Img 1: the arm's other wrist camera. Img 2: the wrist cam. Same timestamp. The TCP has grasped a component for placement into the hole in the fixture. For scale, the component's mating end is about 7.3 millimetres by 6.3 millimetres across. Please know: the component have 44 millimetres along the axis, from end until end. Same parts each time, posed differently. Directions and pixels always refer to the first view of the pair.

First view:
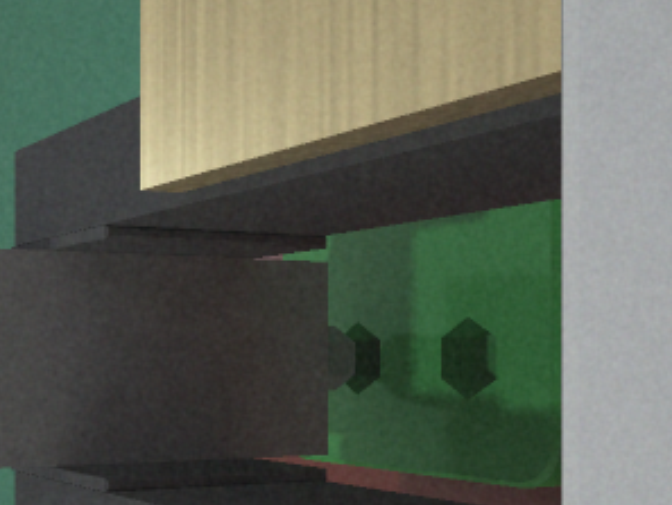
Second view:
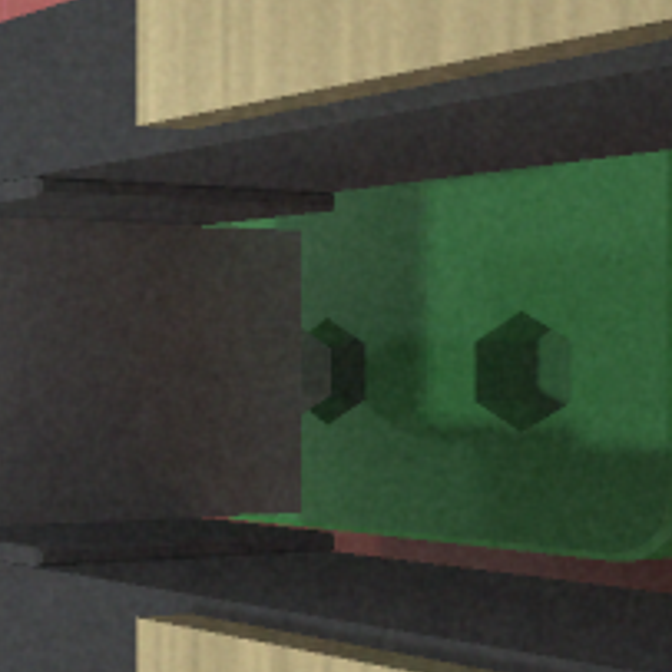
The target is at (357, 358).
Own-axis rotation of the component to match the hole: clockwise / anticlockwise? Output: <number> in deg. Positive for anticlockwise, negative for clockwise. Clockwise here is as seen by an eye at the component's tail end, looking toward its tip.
0
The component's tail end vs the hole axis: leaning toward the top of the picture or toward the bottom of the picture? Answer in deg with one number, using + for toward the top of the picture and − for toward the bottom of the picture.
0
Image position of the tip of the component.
(337, 358)
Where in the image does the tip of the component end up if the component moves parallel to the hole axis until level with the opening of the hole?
(357, 358)

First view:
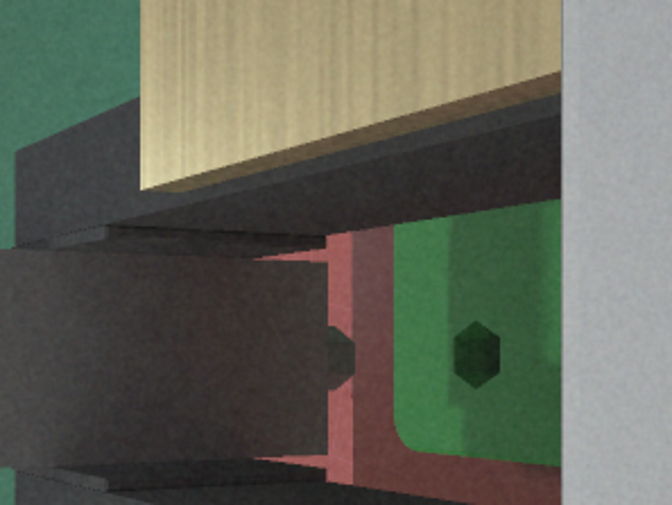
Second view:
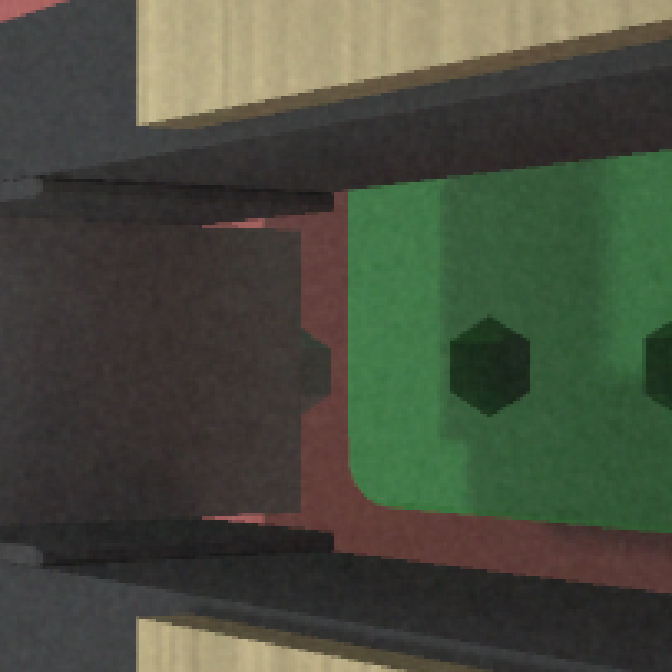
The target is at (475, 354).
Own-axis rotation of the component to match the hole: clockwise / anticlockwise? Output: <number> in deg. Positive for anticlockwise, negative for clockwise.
0
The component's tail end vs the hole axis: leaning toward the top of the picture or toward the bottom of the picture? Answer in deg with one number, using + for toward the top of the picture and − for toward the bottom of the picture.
0
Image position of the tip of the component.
(337, 358)
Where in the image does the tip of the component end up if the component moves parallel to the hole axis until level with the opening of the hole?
(475, 357)

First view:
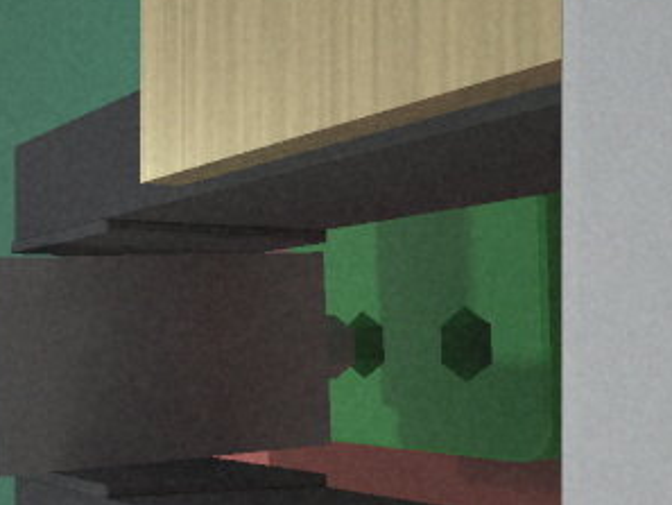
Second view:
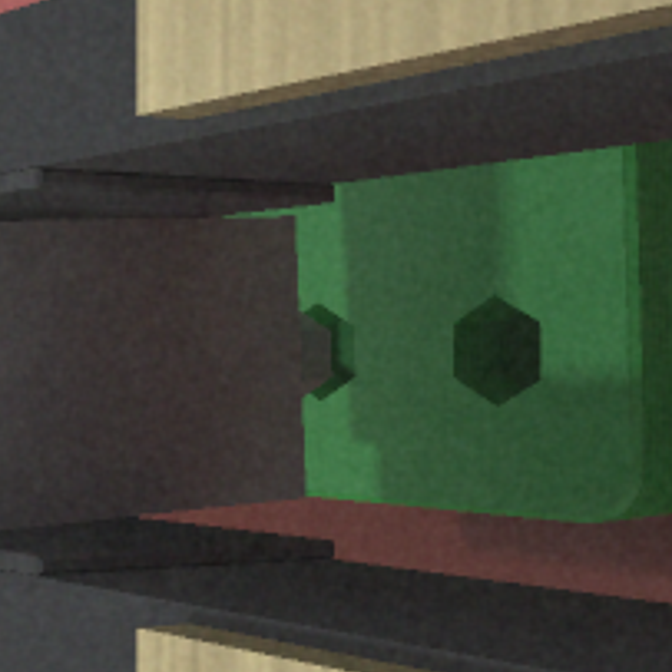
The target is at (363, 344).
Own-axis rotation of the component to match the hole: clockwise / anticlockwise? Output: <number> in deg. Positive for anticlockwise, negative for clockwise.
0
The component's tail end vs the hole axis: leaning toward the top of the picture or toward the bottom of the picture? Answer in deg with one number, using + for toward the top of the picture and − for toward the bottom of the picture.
0
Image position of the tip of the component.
(337, 346)
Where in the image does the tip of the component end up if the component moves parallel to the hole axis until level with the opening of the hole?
(408, 342)
